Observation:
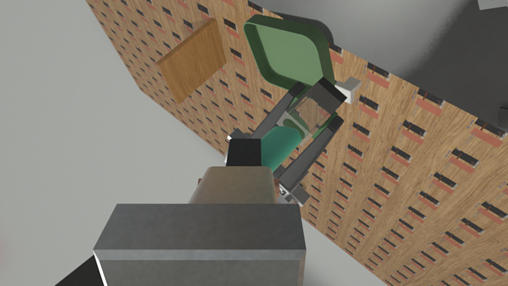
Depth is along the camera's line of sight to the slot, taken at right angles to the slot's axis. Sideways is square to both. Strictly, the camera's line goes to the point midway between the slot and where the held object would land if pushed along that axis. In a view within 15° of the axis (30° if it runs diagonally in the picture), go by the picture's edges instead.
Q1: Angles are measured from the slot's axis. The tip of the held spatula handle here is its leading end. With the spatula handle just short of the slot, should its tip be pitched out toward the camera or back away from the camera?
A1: Out toward the camera
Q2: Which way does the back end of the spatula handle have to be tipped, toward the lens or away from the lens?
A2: Away from the lens
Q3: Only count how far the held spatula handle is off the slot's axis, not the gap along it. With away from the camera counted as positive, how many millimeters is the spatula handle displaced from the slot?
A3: -29.9 mm
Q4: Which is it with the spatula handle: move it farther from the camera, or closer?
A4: Move it farther from the camera, 29.9 mm.
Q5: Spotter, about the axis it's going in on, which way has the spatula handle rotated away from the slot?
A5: Counterclockwise
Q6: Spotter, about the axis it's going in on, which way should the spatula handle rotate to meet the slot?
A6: Clockwise
